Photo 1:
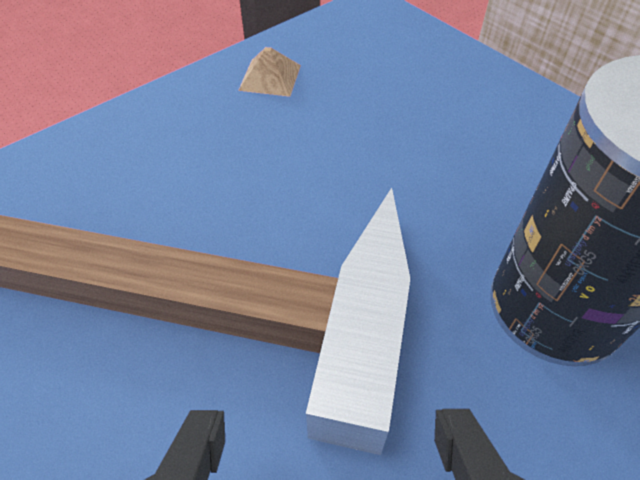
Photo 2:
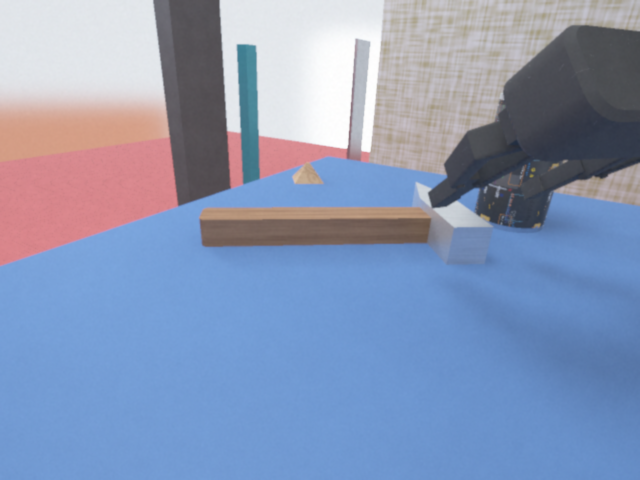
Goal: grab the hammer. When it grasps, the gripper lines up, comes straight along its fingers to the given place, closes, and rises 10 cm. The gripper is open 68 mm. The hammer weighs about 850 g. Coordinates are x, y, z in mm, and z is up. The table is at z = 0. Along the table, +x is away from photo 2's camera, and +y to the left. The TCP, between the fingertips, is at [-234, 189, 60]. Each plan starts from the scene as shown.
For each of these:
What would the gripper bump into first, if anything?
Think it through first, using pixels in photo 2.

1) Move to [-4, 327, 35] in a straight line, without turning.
Path of the gripper's tip: [484, 195] to [300, 155]
Height above the table: 60 mm to 35 mm
Nothing is in the way.
Answer: Nothing

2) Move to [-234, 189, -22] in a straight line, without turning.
Path of the gripper's tip: [484, 195] to [461, 296]
Height above the table: 60 mm to -22 mm
After 56 mm, a finger hits the table at [507, 267].
Answer: The table
